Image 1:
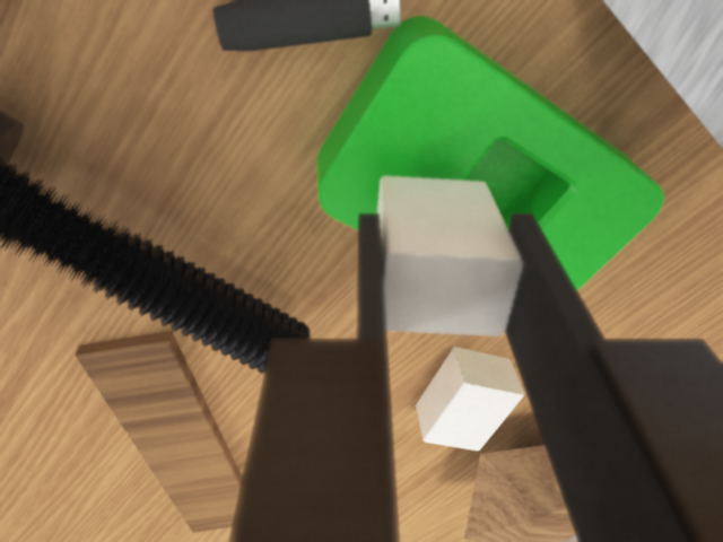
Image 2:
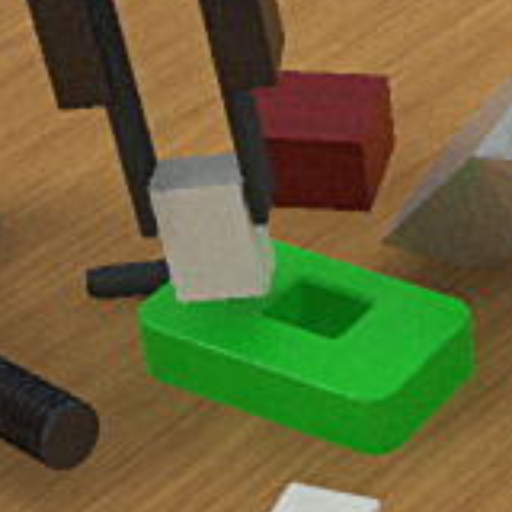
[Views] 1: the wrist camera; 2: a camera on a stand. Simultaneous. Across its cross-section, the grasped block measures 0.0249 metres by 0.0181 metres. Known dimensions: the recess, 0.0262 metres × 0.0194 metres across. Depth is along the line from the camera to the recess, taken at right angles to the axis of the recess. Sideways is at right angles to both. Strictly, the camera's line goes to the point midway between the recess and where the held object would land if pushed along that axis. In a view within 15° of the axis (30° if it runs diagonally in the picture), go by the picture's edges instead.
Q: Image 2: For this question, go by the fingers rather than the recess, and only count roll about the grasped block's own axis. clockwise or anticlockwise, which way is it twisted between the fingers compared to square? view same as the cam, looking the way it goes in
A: clockwise
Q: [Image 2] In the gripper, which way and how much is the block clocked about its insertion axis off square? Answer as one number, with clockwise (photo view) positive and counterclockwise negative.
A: 3.5°
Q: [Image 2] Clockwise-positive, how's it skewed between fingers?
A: +3.5°
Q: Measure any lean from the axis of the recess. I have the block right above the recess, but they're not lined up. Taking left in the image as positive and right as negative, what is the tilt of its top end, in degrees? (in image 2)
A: 4.2°
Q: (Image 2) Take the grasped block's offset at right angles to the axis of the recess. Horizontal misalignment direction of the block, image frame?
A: left
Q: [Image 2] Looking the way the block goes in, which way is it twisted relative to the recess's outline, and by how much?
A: Counterclockwise, 28.7°
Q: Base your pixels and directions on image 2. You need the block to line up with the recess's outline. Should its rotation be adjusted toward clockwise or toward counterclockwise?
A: It should be adjusted toward clockwise.
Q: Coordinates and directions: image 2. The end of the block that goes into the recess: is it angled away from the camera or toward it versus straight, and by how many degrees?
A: Toward the camera, 4.4°
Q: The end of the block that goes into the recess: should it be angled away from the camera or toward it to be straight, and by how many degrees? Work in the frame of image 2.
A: Away from the camera, 4.4°
